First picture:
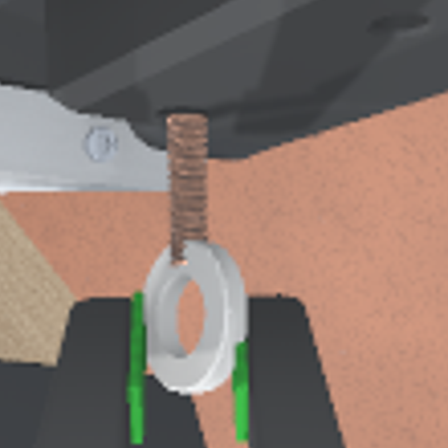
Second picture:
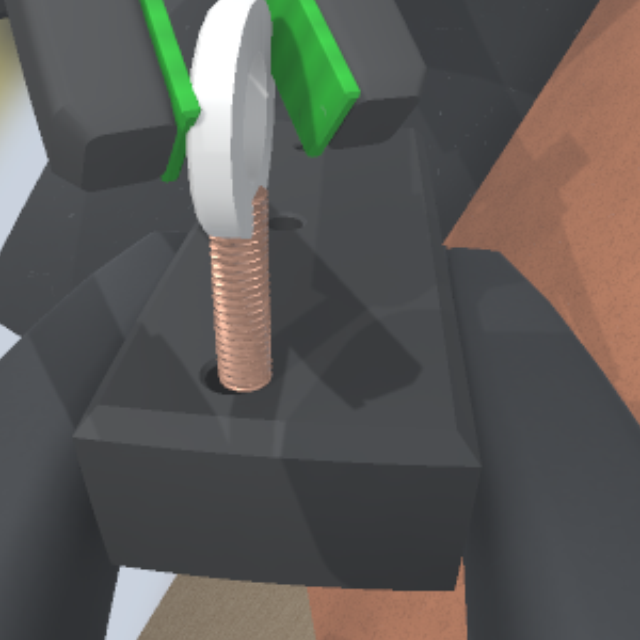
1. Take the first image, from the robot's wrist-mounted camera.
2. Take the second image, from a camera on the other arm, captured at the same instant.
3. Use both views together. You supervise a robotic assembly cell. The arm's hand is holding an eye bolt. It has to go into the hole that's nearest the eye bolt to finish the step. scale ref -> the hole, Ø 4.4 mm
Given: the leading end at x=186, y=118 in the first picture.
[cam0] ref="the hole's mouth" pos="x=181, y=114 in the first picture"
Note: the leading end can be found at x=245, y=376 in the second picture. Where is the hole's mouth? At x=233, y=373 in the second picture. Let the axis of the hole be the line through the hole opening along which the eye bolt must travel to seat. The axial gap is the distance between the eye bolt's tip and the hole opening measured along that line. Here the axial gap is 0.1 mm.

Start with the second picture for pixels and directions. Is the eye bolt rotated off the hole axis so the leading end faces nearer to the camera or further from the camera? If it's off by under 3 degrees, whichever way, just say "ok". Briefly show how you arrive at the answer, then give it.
Leading end at x=245, y=376
20 mm back along its center line: x=236, y=104
If it were straight, that would be at x=236, y=104
The difference has a component of 0.0 px nearer to the camera
At about 3.82 px/mm, that's 0.0 / 3.82 = 0.0 mm
Its tail end leans asin(0.0 / 20) = 0° that way
Final answer: ok
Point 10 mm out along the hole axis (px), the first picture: x=183, y=218
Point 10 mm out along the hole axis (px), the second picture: x=226, y=251
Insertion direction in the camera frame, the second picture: [-0.08, 0.88, 0.47]
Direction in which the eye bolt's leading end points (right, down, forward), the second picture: [-0.08, 0.88, 0.47]
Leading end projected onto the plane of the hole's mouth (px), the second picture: x=245, y=378
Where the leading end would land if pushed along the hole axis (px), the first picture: x=186, y=116
